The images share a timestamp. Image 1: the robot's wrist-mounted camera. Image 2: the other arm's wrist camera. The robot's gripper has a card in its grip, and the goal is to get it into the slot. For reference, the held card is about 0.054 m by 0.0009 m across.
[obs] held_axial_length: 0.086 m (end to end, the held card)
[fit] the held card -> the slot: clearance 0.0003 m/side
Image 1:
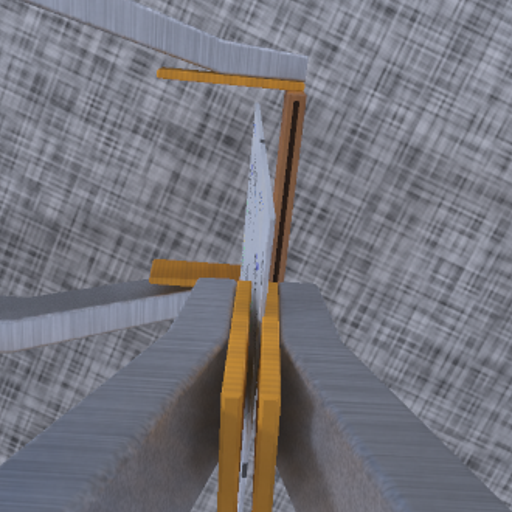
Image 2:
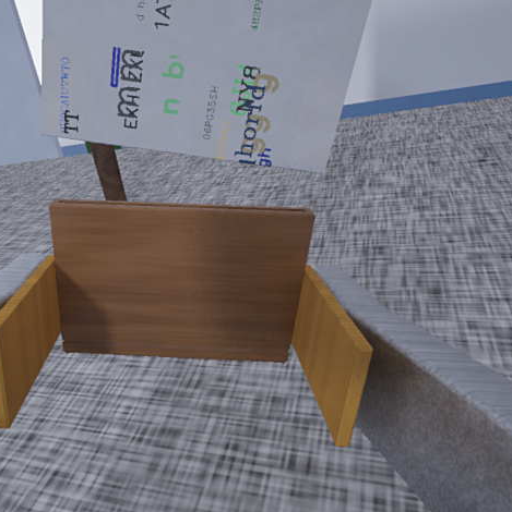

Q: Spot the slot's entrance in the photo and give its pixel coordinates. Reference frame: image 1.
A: x=284, y=203
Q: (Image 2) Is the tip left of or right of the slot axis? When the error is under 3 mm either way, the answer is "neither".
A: neither
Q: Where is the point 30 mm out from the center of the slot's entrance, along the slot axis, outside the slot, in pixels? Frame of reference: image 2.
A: x=187, y=51
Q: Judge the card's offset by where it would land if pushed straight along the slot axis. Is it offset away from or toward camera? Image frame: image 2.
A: Toward
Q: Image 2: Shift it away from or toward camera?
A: Away
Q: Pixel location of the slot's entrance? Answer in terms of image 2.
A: x=181, y=206
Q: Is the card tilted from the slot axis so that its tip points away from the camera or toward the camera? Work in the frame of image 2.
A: Toward
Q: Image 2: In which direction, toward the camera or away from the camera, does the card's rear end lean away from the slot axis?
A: Away
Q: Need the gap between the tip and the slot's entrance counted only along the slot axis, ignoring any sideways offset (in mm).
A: 13.1 mm
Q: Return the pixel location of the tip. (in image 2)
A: x=183, y=154
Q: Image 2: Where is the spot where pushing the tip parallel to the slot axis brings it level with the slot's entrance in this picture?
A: x=180, y=220
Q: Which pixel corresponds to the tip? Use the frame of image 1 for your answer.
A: x=247, y=209
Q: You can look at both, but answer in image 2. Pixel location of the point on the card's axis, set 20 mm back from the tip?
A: x=200, y=33
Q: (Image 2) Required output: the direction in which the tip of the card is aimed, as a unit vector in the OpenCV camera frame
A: [-0.13, 0.88, 0.45]
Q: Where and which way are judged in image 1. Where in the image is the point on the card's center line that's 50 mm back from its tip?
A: x=250, y=288
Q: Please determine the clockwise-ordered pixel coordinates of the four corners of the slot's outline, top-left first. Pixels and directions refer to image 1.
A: x=293, y=103, x=299, y=104, x=276, y=292, x=271, y=291
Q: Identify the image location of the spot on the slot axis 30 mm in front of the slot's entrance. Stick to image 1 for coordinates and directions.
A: x=286, y=228
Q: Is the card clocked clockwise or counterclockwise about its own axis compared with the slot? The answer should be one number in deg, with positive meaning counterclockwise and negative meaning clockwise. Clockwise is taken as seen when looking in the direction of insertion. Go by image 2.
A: 0
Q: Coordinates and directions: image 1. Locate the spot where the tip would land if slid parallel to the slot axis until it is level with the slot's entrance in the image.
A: x=249, y=199
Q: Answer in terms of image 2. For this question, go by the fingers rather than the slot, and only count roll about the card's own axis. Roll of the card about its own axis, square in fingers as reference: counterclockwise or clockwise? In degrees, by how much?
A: Clockwise, 2 deg
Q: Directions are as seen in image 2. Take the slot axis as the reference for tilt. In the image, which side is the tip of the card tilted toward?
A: Left
